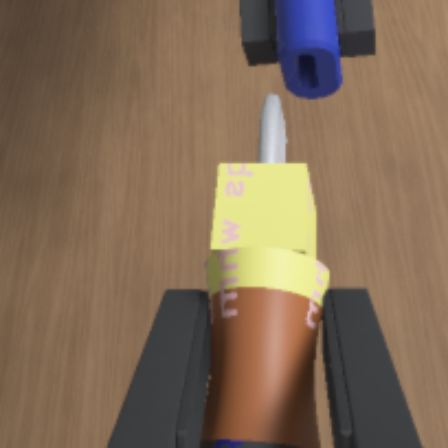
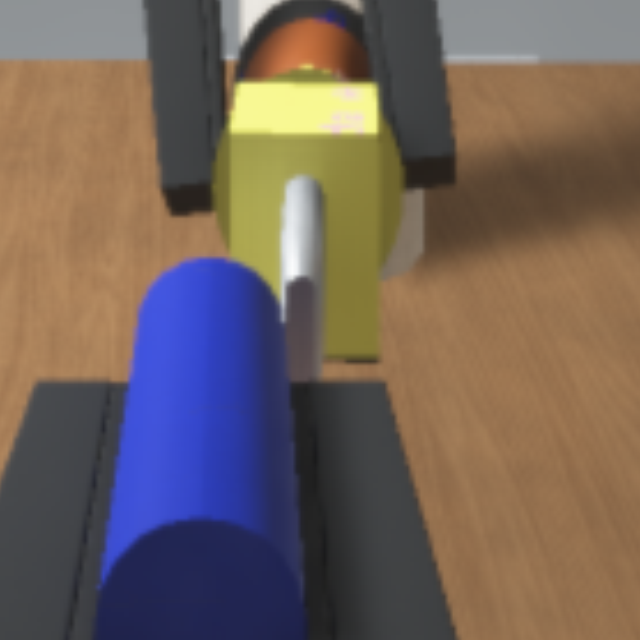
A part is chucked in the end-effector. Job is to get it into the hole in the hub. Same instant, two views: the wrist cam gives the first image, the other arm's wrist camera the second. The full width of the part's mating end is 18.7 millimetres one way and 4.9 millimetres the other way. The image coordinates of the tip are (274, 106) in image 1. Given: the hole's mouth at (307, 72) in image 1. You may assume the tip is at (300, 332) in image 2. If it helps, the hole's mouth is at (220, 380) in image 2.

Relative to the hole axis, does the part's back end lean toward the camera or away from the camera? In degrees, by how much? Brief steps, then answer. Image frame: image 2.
Tip at (300, 332)
50 mm back along its center line: (309, 156)
If it were straight, that would be at (285, 166)
The difference has a component of 8.8 px toward the camera
At about 6.69 px/mm, that's 8.8 / 6.69 = 1.3 mm
Its back end leans asin(1.3 / 50) = 1° that way, so its tip points away from the camera
Final answer: 1° toward
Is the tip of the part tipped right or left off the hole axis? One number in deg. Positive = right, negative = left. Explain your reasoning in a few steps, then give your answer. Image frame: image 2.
Tip at (300, 332)
50 mm back along its center line: (309, 156)
If it were straight, that would be at (285, 166)
The difference has a component of 24.5 px right
At about 6.7 px/mm, that's 24.5 / 6.7 = 3.7 mm
Its back end leans asin(3.7 / 50) = 4° that way, so its tip points left
Final answer: -4
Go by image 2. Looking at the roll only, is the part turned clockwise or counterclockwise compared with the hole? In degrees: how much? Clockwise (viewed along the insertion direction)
1° clockwise
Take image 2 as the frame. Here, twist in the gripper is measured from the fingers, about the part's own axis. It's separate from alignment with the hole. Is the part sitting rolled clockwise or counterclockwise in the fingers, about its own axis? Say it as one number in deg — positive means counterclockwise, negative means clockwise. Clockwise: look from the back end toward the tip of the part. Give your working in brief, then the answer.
Across its tip, its midline runs from (285, 332) to (315, 333)
Square in the fingers, that would run from (285, 334) to (315, 331)
So it's rolled about 6° counterclockwise
Final answer: +6
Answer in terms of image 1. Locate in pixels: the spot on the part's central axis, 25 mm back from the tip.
(269, 207)
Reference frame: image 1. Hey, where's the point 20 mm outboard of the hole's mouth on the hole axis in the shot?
(312, 146)
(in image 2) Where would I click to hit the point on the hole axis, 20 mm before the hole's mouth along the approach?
(222, 293)
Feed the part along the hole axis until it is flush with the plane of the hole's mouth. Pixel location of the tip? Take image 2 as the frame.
(304, 375)
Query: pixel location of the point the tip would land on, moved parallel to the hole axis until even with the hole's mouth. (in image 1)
(273, 74)
